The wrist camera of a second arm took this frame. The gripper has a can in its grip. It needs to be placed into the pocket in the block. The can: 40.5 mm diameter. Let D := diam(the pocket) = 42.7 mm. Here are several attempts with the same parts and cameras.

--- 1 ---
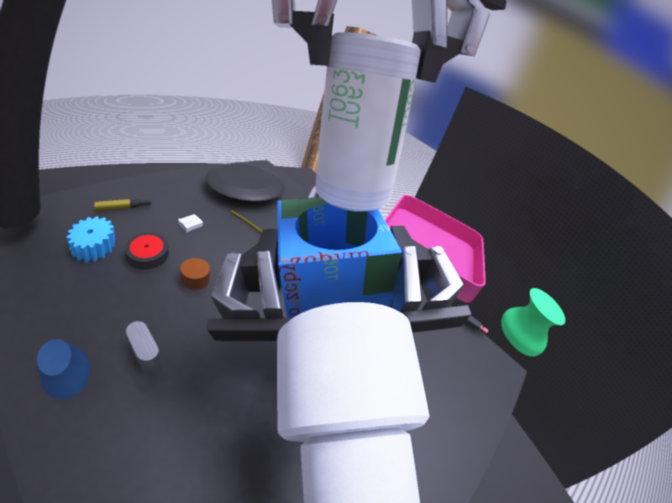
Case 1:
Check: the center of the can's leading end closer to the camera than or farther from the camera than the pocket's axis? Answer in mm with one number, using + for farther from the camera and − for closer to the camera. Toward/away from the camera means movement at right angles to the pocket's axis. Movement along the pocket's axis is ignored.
14.3

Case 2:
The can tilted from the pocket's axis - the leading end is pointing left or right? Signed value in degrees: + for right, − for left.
-5

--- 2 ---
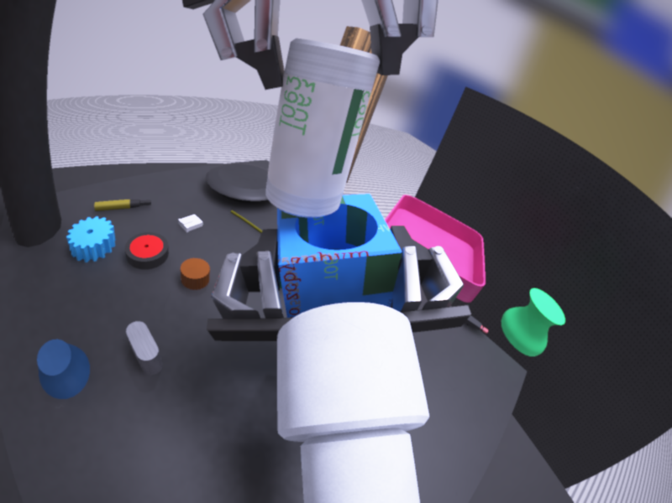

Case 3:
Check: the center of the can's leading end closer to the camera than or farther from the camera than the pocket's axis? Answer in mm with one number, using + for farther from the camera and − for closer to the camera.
14.6

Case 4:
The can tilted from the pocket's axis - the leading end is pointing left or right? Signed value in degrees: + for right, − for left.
-12

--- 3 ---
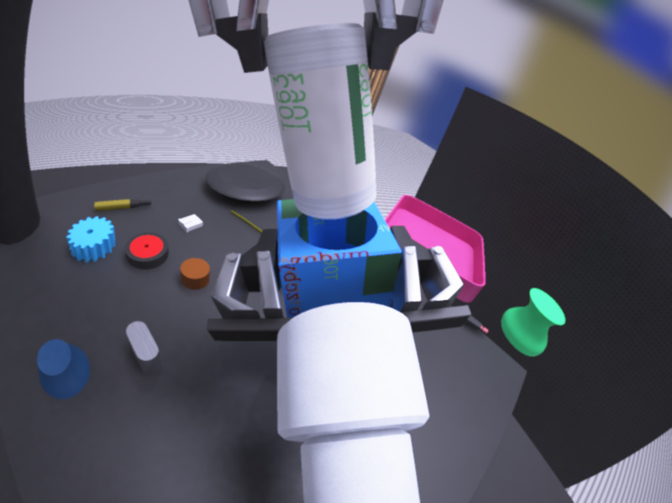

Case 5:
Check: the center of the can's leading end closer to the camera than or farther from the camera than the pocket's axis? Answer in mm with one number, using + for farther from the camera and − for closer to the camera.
2.5

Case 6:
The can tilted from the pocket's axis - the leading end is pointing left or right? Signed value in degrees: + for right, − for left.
7

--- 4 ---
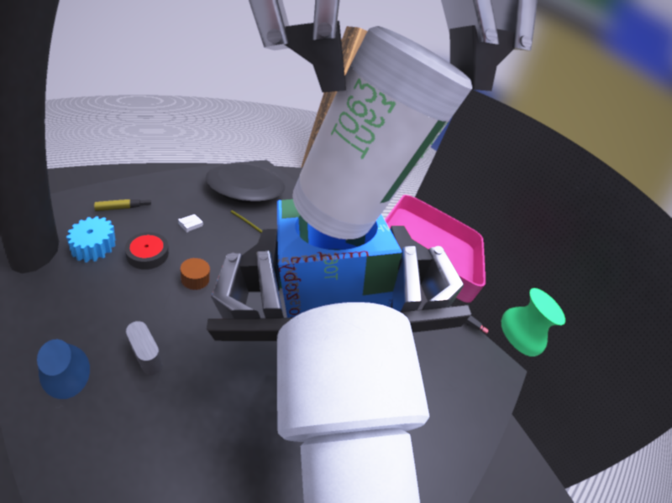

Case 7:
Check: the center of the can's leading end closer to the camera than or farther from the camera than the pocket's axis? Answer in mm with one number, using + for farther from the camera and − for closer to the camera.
-6.1

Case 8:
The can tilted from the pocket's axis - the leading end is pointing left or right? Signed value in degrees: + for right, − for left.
-22

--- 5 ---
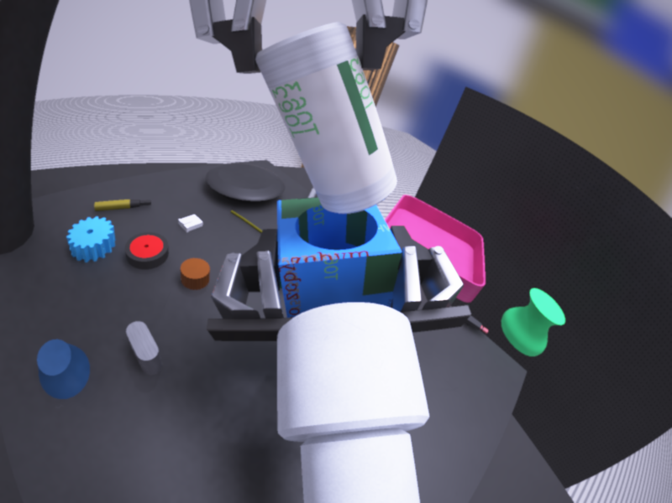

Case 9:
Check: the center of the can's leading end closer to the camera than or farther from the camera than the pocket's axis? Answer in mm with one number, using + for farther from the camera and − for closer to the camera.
8.5

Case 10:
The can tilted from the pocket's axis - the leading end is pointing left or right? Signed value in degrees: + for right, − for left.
20

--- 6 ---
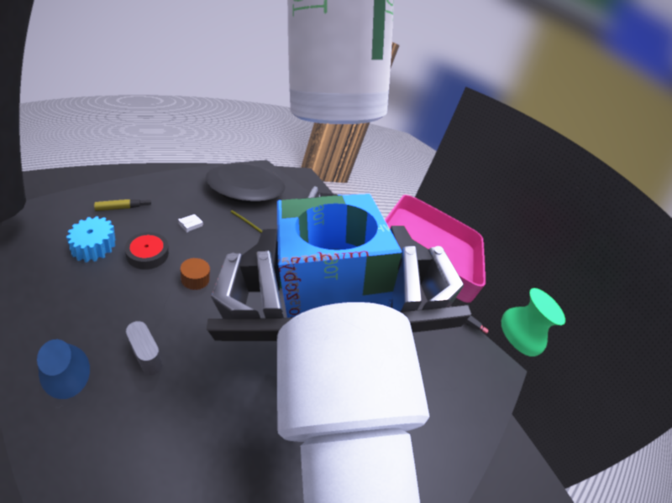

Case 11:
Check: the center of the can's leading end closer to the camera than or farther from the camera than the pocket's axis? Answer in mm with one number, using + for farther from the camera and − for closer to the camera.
0.0

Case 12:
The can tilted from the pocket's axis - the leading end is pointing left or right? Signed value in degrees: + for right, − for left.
0

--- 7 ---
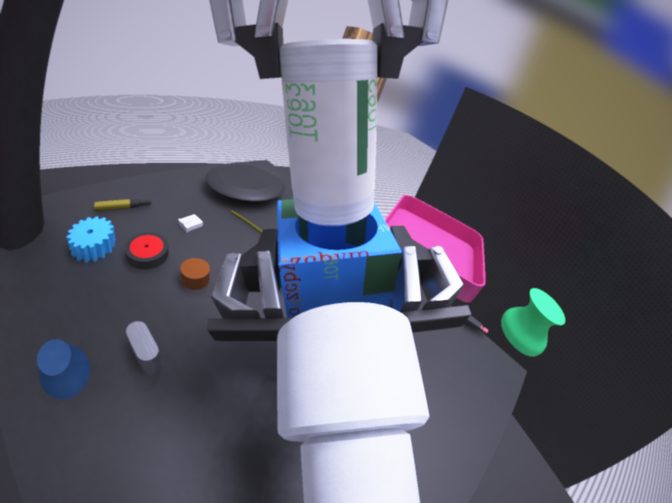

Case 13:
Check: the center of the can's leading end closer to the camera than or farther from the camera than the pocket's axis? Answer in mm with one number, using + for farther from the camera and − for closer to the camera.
4.9

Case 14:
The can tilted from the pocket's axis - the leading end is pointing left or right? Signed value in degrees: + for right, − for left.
2

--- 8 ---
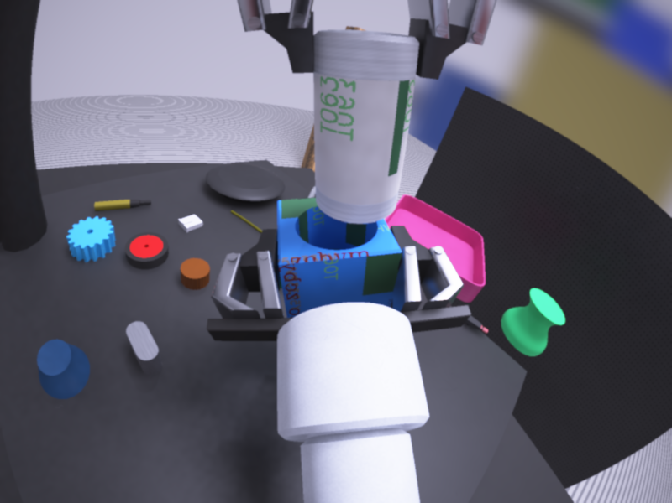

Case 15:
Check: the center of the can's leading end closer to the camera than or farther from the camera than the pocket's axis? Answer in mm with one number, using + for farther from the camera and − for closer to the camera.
3.9

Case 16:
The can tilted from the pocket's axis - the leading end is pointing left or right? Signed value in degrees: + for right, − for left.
-1
